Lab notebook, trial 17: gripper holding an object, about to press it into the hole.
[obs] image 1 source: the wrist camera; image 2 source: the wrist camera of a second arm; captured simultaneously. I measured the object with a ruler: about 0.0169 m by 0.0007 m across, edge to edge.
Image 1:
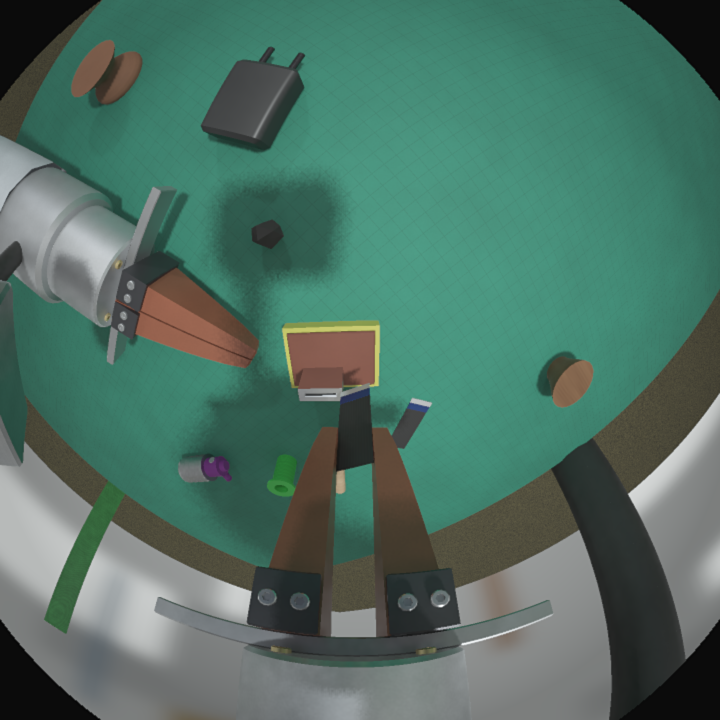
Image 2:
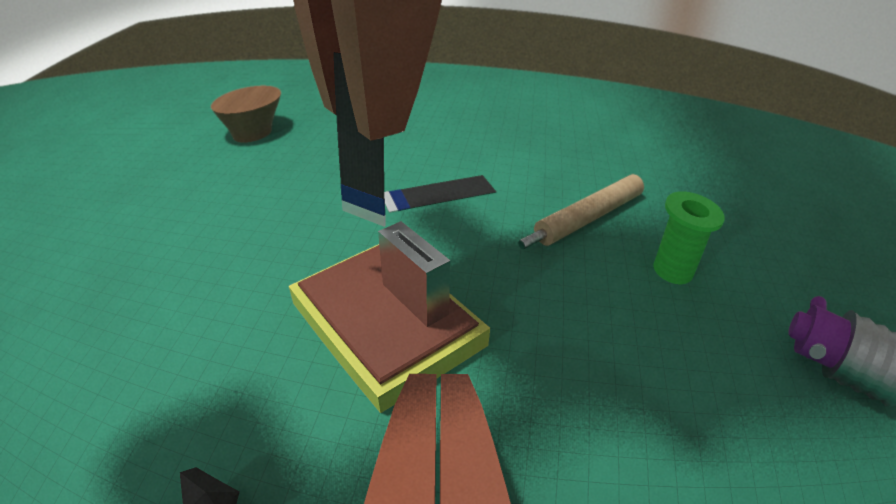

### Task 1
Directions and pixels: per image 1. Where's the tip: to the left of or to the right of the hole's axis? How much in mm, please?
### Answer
Right, 19 mm

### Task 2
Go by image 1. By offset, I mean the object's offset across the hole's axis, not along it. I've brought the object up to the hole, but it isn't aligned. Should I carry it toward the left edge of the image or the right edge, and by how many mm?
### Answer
The left edge, 19 mm
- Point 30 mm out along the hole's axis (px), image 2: (410, 156)
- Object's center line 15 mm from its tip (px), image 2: (361, 177)
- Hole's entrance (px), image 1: (320, 394)
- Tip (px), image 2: (363, 217)

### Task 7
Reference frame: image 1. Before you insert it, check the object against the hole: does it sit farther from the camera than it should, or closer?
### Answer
Closer

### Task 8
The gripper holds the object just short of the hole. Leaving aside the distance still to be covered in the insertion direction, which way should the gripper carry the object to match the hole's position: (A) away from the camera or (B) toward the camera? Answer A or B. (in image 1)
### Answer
A
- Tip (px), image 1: (355, 388)
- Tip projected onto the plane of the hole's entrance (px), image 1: (355, 386)
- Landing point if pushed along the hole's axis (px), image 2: (363, 221)

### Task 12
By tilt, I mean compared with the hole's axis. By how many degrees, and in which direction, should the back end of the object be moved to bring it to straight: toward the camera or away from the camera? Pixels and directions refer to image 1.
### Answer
2°, toward the camera
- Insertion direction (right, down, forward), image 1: [-0.02, -0.49, 0.87]
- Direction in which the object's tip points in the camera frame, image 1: [-0.01, -0.52, 0.85]
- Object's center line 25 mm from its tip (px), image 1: (354, 420)
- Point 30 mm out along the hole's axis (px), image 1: (314, 432)

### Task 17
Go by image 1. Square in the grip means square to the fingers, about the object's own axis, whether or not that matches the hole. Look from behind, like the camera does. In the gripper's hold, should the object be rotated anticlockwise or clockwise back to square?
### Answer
It should be rotated clockwise by 24 degrees.
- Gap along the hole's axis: 1 mm
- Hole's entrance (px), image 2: (412, 245)

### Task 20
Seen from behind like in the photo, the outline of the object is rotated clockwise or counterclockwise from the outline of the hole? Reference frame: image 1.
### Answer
counterclockwise

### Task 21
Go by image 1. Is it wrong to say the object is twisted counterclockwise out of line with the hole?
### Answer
No
